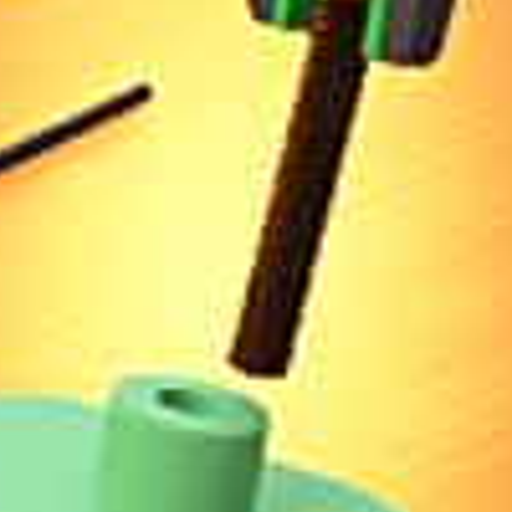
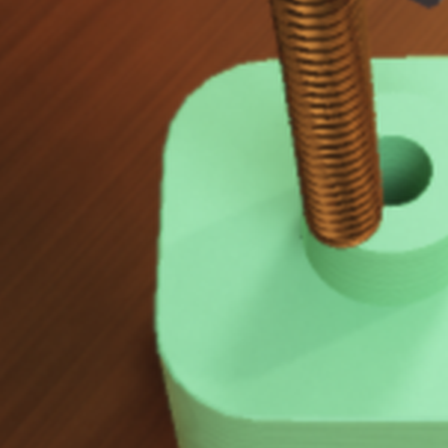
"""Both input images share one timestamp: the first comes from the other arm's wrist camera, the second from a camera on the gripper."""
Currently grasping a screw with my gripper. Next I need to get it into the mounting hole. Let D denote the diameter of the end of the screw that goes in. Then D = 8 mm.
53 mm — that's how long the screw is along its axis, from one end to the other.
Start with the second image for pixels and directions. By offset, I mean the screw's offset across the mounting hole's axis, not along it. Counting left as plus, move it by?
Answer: -4.6 mm
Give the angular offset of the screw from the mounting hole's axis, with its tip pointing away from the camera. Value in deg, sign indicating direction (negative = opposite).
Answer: -2
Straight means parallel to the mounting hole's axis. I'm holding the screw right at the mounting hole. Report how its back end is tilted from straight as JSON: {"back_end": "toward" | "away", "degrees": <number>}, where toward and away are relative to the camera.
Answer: {"back_end": "away", "degrees": 2}
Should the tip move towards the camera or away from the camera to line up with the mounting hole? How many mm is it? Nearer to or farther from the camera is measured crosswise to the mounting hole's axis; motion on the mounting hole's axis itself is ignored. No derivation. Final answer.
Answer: away, 7.4 mm
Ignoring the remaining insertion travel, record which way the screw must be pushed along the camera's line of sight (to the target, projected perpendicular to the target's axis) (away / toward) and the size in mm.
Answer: Away, 7.4 mm
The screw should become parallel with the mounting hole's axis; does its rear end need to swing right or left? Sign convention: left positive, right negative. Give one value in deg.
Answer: -4
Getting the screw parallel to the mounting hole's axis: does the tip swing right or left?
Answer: left
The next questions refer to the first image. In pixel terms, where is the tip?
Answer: x=256, y=369
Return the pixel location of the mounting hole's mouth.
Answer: x=191, y=402
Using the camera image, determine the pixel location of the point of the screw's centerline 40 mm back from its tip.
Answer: x=342, y=41
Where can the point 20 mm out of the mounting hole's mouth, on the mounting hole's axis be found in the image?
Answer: x=223, y=235
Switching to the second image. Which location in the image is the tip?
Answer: x=344, y=216
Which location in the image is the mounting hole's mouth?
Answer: x=391, y=170
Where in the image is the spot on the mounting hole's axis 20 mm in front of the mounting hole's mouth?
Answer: x=397, y=55
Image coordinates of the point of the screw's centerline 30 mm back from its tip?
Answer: x=320, y=25
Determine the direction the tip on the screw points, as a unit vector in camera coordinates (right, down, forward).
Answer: [0.16, 0.34, 0.93]
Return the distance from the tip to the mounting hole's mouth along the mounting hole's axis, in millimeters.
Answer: 3.6 mm
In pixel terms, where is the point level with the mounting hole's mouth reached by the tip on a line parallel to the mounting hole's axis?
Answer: x=344, y=234
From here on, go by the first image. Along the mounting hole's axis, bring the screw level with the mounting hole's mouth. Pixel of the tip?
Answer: x=250, y=398
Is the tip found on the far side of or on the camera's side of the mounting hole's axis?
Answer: far side
